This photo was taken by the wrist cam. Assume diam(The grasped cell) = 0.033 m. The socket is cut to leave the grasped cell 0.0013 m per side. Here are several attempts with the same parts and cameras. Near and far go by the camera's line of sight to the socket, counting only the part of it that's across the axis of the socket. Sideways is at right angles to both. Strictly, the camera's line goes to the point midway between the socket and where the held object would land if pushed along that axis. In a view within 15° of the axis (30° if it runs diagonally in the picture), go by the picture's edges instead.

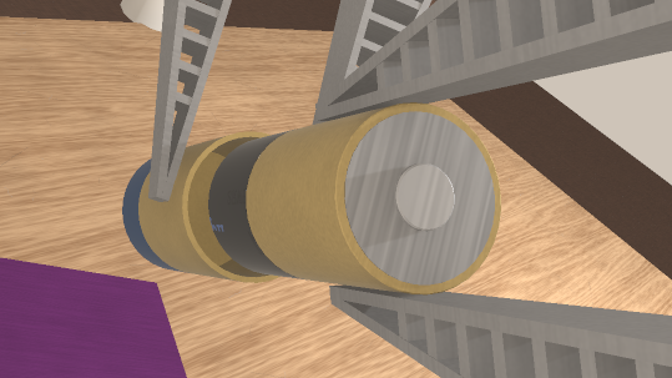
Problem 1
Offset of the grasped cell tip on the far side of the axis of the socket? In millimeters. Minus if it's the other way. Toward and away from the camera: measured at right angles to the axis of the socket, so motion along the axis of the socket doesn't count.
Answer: 0.0
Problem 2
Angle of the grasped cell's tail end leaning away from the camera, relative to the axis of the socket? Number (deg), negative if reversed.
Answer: 0
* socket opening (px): (253, 206)
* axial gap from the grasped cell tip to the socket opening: 10.8 mm

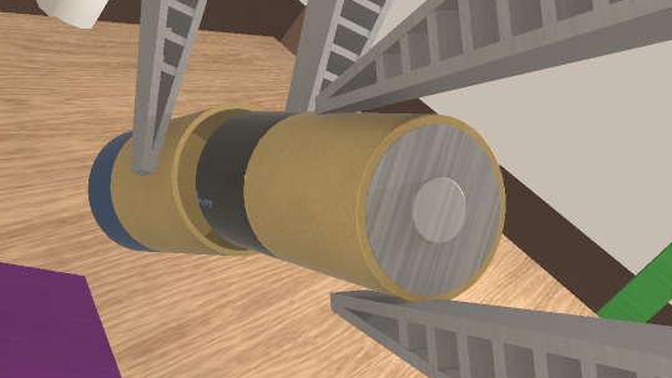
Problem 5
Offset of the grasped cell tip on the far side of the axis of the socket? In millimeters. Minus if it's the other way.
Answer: -0.6
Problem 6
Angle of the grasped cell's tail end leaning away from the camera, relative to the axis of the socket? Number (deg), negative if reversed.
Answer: -2
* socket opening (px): (241, 178)
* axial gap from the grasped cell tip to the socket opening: 8.0 mm

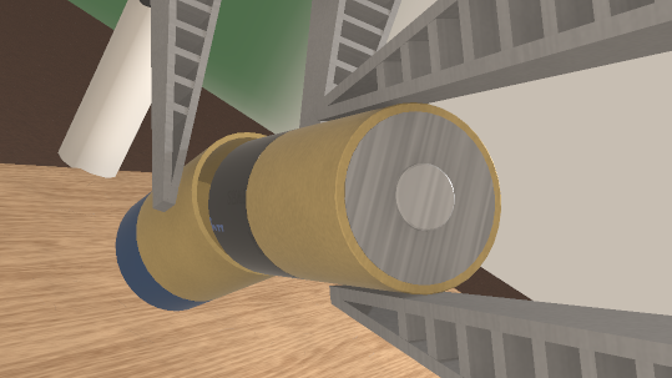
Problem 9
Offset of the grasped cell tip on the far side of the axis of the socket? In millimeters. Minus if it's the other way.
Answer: -6.3
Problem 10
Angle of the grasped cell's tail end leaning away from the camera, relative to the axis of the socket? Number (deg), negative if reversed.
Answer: -11
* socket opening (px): (258, 201)
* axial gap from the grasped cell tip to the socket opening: 13.7 mm

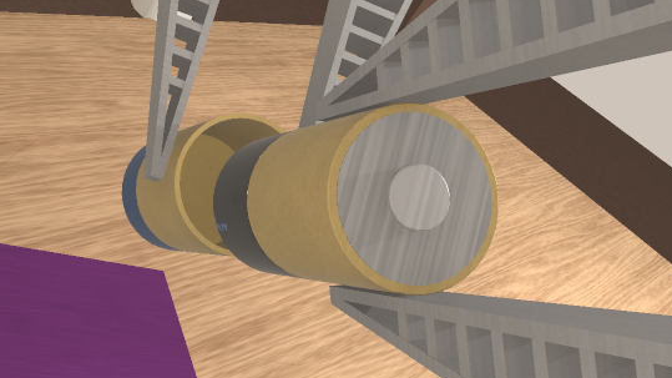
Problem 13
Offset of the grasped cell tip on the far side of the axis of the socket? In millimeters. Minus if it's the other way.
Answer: +0.3
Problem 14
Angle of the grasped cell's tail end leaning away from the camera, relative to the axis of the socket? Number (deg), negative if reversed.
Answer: -1
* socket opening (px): (243, 184)
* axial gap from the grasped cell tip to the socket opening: 19.7 mm

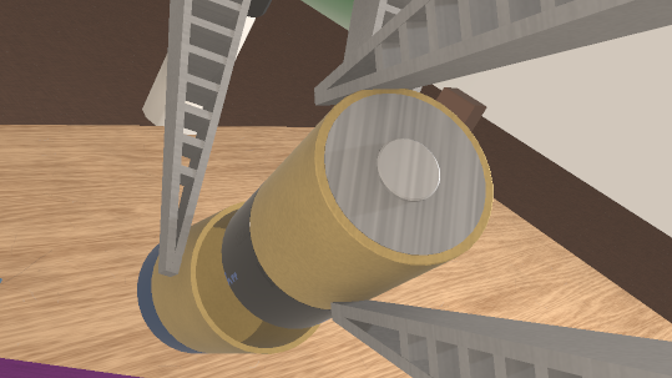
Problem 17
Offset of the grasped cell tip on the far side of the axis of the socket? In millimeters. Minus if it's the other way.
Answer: +1.9
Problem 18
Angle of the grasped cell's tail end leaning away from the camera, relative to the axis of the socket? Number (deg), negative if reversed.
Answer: -1
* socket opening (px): (263, 275)
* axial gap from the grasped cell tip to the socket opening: 13.0 mm

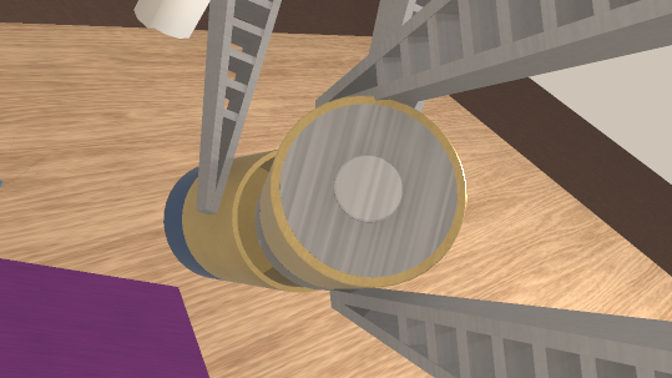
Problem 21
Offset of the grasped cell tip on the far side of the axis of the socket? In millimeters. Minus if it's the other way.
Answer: -2.9
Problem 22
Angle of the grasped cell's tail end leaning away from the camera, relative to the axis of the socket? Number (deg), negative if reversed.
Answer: -21
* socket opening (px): (299, 219)
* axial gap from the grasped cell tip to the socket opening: 18.5 mm

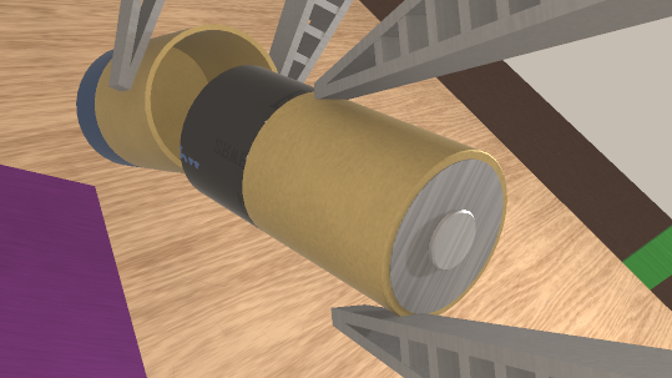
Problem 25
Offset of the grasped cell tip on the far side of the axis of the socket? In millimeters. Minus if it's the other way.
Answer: -0.9
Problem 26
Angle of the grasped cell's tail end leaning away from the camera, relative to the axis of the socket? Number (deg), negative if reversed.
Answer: +12
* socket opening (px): (216, 100)
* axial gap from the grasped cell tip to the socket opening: 12.2 mm

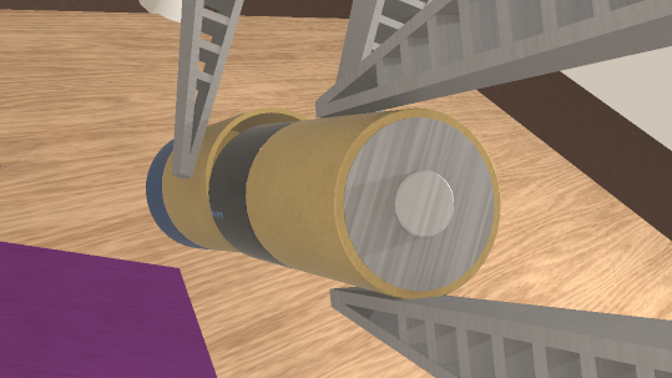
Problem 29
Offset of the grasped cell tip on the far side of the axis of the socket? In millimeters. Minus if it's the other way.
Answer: -6.8
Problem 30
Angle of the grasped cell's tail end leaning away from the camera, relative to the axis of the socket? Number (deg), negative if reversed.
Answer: +1
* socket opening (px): (275, 180)
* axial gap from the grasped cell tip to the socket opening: 12.2 mm
